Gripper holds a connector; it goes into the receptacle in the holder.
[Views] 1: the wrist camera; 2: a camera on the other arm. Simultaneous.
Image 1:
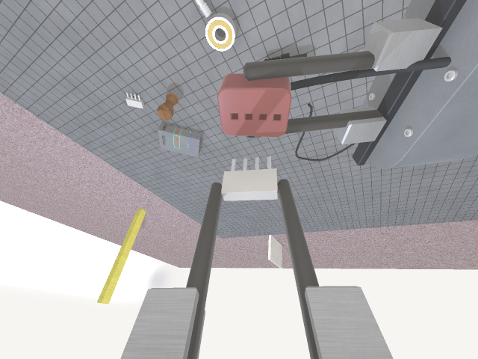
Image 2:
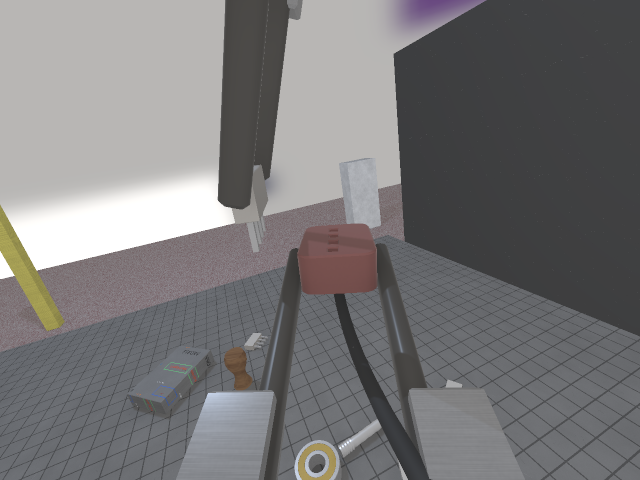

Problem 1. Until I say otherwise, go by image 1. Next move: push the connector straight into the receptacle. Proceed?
No. Tilt the connector's rear end 2° to the left, pivoting on its leading end. Turn it 8° clockwise, as seen from its rear end. Shift the connector 32.4 mm toward the viewer. Then slide it straight in.

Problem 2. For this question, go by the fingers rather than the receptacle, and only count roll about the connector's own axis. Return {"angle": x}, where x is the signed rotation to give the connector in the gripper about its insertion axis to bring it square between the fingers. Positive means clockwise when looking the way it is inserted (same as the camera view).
{"angle": 5}

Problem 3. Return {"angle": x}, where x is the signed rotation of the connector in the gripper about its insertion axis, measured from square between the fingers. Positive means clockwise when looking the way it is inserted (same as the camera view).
{"angle": -5}

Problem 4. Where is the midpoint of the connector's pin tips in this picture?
[251, 158]

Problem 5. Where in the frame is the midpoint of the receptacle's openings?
[255, 117]

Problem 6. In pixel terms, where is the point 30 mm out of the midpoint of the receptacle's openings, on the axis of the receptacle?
[251, 154]

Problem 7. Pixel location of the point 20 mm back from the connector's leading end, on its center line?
[250, 182]

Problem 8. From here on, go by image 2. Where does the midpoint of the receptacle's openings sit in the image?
[333, 238]

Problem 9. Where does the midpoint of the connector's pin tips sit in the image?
[260, 239]

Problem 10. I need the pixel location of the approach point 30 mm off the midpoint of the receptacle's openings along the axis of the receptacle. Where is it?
[327, 166]

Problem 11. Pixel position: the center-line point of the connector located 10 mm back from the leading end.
[255, 218]

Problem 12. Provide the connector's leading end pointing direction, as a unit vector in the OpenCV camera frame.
[0.12, 0.92, 0.37]

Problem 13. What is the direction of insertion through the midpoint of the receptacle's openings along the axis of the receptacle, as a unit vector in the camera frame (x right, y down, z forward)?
[0.09, 0.94, 0.34]

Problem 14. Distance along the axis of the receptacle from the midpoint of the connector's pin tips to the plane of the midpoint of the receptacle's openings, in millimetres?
0.8 mm

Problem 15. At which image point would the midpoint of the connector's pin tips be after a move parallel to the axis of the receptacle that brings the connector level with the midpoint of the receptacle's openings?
[260, 241]

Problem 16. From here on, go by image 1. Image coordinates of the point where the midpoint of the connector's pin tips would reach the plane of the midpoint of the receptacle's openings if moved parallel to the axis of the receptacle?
[251, 158]

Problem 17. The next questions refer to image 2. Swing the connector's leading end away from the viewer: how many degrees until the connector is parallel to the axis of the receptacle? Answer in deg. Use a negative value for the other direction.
-2

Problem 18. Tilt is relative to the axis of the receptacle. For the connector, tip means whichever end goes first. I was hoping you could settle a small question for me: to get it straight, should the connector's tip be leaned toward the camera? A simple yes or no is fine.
Yes
